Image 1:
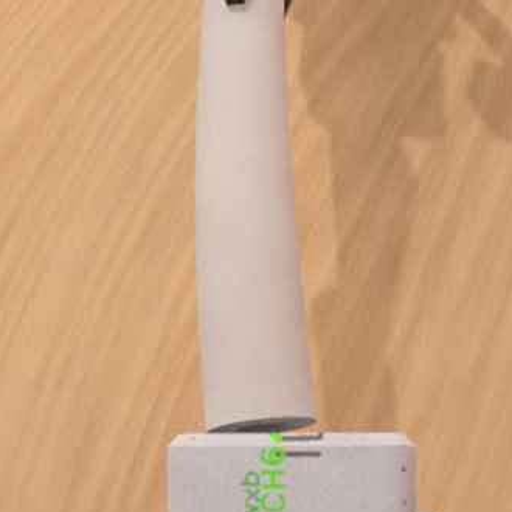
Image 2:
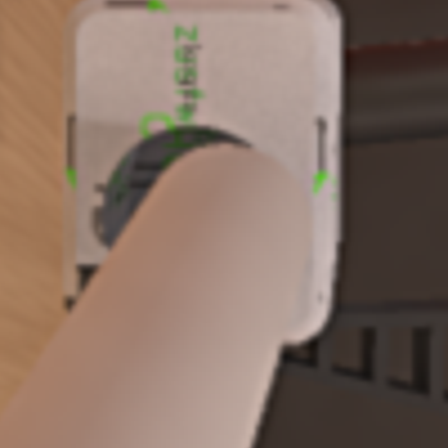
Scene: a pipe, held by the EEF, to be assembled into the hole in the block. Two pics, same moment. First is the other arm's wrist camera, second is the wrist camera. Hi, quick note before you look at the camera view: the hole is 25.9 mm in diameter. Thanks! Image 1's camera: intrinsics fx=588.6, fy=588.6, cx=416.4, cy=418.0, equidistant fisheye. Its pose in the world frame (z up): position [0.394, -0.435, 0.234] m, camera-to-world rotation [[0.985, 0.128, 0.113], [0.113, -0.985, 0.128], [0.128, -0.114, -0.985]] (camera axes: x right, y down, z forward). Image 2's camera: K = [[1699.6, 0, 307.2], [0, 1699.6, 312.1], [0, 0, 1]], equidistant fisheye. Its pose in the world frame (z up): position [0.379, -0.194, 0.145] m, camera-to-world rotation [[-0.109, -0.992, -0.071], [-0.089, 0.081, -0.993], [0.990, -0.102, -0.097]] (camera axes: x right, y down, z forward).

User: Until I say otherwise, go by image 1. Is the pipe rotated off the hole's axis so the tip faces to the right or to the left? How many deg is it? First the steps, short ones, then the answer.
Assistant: Tip at (261, 427)
50 mm back along its center line: (245, 211)
If it were straight, that would be at (271, 202)
The difference has a component of 25.6 px to the left
At about 4.39 px/mm, that's 25.6 / 4.39 = 5.8 mm
Its tail end leans asin(5.8 / 50) = 7° that way, so its tip points to the right
Answer: 7° right

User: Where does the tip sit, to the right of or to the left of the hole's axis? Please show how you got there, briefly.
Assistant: Tip at (261, 427), hole at (271, 437)
Gap along the axis ≈ 1.8 mm
Pushed straight in, it lands at (261, 436)
Its miss has a component of 9.9 px to the left
Scale that way ≈ 4.73 px/mm
Offset = 9.9 / 4.73 = 2.1 mm
Answer: left

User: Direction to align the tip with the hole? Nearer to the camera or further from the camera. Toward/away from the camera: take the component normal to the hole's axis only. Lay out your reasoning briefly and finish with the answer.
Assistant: Tip at (261, 427), hole at (271, 437)
Gap along the axis ≈ 1.8 mm
Pushed straight in, it lands at (261, 436)
Its miss has a component of 1.0 px nearer to the camera
Scale that way ≈ 0.22 px/mm
Offset = 1.0 / 0.22 = 4.5 mm
Answer: further

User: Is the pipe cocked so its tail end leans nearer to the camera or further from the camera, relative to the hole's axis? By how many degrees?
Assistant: 5° further

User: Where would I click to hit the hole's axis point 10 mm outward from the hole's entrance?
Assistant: (272, 391)

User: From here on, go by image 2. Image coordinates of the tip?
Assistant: (229, 226)

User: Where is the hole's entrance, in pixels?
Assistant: (193, 217)

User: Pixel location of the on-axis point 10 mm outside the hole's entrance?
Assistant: (185, 229)

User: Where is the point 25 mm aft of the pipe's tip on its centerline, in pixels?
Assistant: (201, 283)

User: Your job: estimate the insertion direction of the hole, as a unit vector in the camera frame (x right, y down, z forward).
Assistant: [0.04, -0.20, 0.98]

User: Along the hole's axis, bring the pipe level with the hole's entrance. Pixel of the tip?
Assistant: (230, 224)
